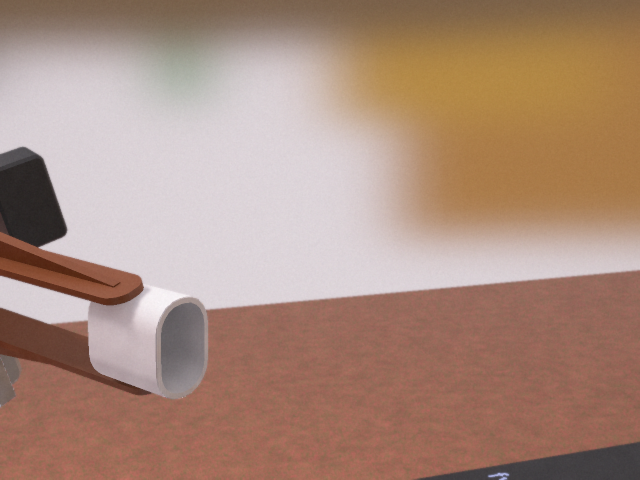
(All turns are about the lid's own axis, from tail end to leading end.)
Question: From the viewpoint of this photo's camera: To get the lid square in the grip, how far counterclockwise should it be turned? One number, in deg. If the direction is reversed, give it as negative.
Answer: 19
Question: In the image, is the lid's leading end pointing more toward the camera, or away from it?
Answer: toward
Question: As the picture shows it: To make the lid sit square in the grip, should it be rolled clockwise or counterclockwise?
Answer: counterclockwise
